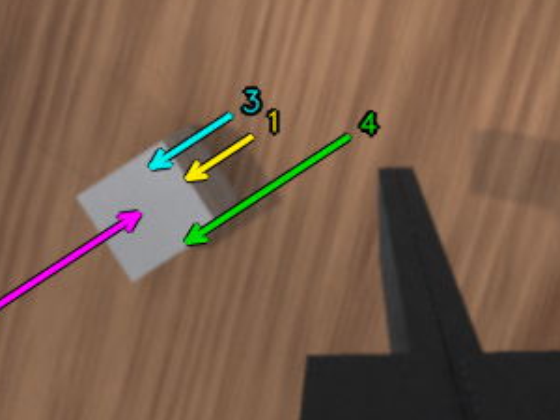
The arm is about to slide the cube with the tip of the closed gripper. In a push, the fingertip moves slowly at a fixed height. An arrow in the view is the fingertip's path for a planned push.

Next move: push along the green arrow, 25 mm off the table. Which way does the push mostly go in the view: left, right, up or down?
left

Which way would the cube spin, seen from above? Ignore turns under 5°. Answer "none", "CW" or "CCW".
CW
